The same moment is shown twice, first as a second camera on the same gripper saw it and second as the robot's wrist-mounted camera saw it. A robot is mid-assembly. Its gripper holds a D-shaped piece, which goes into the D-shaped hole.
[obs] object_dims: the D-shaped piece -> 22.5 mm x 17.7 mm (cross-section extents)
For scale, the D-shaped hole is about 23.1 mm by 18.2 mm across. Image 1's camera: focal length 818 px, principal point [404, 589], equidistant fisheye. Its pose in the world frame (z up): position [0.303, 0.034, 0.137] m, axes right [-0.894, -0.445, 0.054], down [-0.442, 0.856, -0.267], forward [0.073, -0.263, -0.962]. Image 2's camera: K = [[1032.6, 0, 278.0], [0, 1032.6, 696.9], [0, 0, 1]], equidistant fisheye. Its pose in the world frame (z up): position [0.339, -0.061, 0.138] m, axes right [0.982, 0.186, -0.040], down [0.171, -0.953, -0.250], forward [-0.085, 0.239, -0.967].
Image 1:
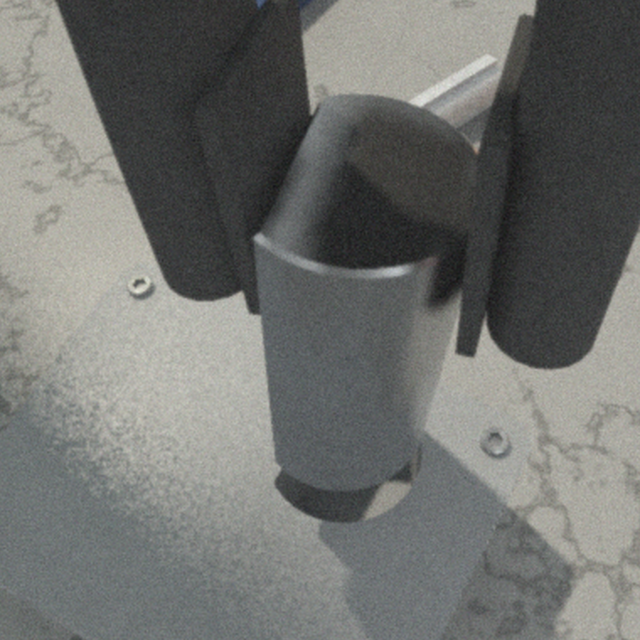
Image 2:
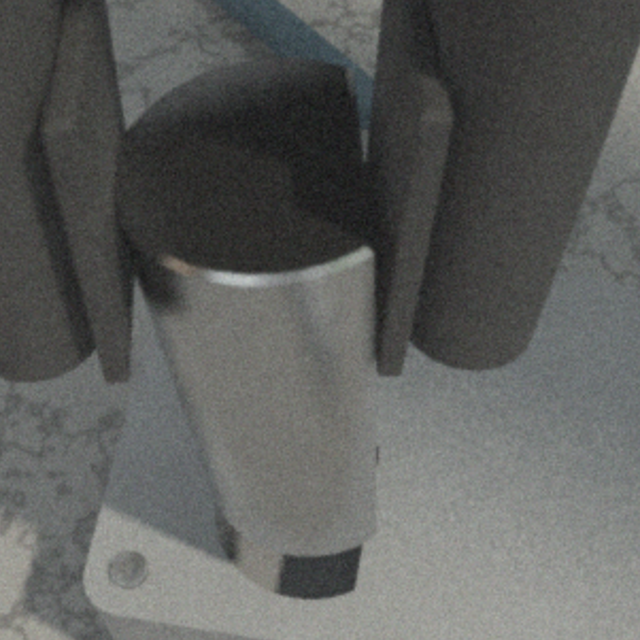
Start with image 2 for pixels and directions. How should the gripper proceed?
Tilt the D-shaped piece's tail end 3° right, pivoting on its tip. Roll it 12° clockwise, as seen from its tail end. Then slide it straight in.
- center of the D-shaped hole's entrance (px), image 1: [344, 449]
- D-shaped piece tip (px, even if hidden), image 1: [341, 415]
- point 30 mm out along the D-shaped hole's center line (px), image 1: [340, 338]
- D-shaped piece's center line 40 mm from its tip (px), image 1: [356, 221]
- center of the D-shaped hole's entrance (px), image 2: [311, 507]
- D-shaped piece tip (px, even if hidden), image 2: [311, 461]
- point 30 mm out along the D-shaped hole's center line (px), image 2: [307, 369]
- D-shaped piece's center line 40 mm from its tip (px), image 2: [277, 217]
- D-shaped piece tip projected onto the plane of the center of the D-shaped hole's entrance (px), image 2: [312, 506]
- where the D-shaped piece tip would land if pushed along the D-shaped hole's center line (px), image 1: [342, 450]
